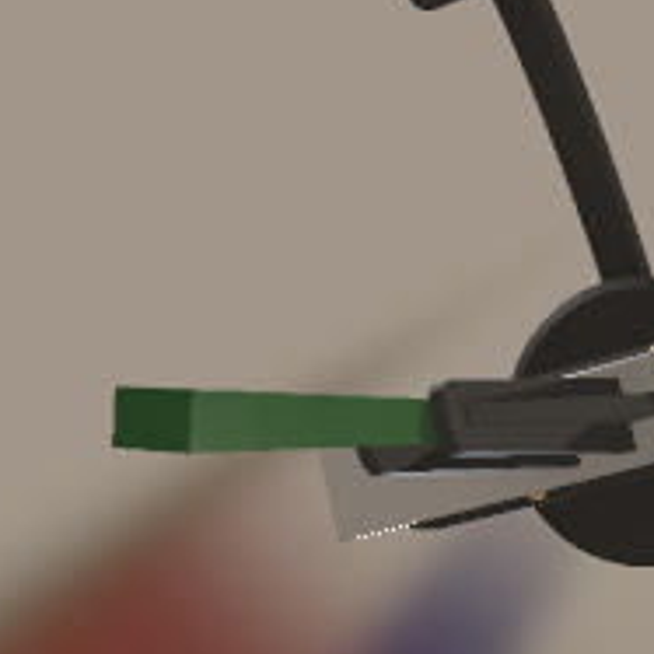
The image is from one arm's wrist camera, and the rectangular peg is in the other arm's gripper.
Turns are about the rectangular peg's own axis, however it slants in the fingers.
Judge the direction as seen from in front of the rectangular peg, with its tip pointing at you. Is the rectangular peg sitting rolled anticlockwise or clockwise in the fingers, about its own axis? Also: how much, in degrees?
18.7° clockwise

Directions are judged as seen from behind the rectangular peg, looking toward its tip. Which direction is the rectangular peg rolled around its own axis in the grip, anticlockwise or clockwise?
anticlockwise

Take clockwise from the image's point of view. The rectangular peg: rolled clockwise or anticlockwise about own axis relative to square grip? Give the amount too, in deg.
18.7° clockwise

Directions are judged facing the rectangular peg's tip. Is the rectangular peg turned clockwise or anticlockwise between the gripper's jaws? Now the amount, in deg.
18.7° clockwise

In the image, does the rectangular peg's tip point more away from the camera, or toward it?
toward
